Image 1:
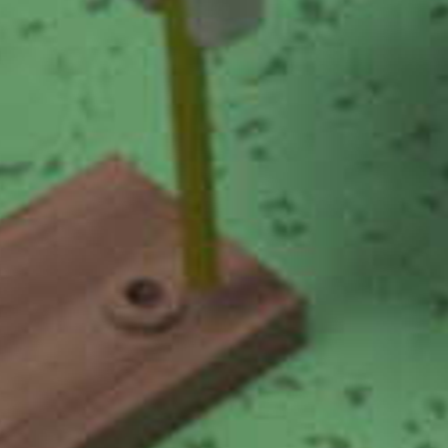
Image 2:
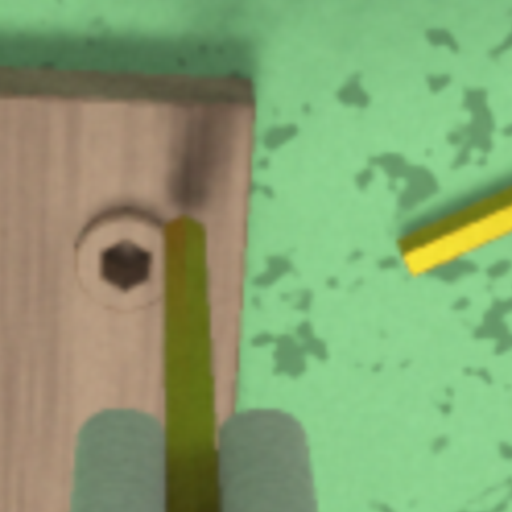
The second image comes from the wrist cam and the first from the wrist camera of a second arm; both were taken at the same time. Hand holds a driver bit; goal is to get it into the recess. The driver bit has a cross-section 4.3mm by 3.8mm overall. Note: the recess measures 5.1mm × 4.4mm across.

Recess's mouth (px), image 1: [144, 291]
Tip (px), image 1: [202, 281]
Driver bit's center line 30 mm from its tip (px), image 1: [187, 81]
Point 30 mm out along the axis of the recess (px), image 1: [134, 85]
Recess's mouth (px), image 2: [125, 265]
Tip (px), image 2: [184, 234]
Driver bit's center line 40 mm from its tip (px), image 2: [191, 471]
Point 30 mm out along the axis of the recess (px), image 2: [116, 415]
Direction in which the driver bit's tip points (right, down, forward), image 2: [0.00, -0.39, 0.92]
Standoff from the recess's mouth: 2.5 mm
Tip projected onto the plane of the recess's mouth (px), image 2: [183, 224]
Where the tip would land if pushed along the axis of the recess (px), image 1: [202, 296]
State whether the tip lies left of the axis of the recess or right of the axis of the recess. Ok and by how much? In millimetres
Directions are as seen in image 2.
Right, 5.3 mm
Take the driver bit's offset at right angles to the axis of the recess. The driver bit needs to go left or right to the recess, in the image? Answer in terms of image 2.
Left
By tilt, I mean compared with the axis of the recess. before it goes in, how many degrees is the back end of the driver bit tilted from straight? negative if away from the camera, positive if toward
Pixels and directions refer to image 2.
-3°
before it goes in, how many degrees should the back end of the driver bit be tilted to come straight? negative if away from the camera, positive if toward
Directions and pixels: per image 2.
+3°
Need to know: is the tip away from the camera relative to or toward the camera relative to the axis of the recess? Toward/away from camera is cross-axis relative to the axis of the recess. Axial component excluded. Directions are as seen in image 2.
Toward
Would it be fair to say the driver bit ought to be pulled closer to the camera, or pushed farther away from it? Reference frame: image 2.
pushed
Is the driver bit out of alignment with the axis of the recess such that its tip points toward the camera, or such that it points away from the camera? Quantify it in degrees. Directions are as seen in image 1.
Away, 2°
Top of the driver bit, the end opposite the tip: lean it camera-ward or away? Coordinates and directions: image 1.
Away
